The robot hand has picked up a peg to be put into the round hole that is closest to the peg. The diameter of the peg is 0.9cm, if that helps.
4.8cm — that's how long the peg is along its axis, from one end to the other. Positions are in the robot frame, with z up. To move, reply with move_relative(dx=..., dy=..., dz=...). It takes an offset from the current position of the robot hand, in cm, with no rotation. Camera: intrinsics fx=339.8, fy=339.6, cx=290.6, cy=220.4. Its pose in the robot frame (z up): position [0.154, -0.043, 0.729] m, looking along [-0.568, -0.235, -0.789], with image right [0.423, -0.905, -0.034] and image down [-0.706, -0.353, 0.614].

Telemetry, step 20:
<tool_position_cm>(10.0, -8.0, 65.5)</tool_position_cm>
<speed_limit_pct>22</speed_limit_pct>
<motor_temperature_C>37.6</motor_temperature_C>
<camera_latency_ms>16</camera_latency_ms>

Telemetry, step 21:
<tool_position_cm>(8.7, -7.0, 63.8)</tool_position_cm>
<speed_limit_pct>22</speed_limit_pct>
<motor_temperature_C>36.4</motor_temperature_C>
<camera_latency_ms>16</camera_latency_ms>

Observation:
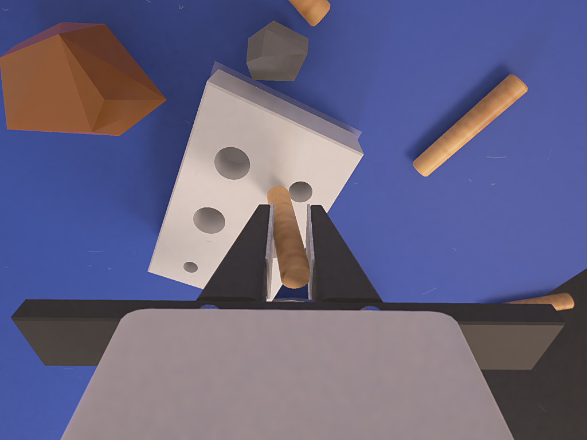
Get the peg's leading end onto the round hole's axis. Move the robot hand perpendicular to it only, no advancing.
move_relative(dx=0.4, dy=-0.8, dz=0.0)

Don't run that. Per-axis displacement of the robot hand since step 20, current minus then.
(-1.3, 1.0, -1.7)
